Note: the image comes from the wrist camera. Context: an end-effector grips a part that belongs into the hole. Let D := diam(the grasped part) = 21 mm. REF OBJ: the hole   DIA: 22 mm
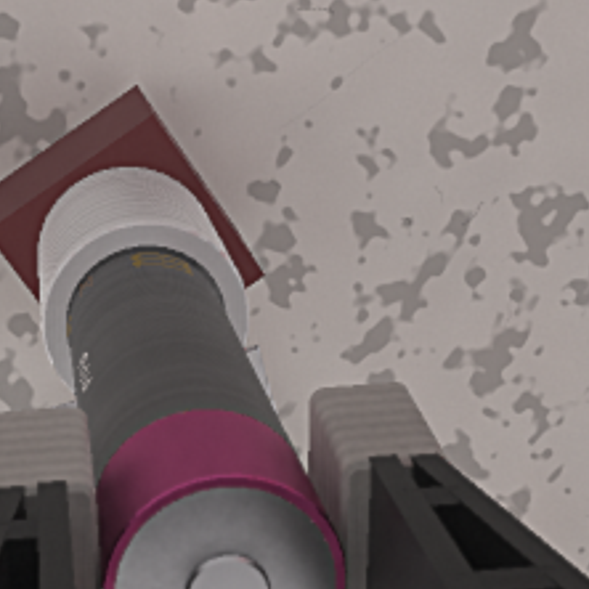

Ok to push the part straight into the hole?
Yes. It's lined up and straight, so push it straight in.

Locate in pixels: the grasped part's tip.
x=145, y=326

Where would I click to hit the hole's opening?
x=146, y=323

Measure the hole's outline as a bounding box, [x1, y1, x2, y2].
[65, 245, 226, 398]

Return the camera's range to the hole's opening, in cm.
18.2 cm

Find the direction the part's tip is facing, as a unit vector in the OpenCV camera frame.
[-0.07, -0.30, 0.95]

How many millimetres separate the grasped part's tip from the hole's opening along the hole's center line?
2 mm

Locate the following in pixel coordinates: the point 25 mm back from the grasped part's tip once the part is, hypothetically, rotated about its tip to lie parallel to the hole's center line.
x=164, y=395

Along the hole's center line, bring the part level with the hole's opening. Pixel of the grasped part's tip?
x=144, y=322
